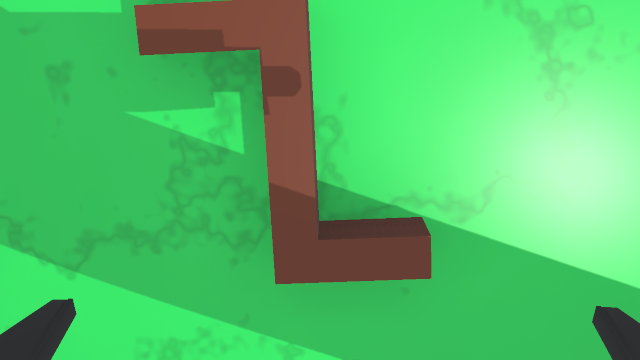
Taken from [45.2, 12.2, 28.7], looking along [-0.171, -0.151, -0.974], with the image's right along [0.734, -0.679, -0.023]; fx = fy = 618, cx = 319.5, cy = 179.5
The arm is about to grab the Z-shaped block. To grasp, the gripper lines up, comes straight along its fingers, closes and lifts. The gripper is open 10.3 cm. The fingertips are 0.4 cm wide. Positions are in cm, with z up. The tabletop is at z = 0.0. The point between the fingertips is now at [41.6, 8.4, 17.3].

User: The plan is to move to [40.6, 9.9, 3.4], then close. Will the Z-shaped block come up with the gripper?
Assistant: No.

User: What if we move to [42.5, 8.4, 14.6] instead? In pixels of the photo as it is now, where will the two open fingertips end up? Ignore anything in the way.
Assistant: [146, 234] and [576, 239]

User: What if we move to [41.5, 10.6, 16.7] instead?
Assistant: [2, 223] and [508, 228]
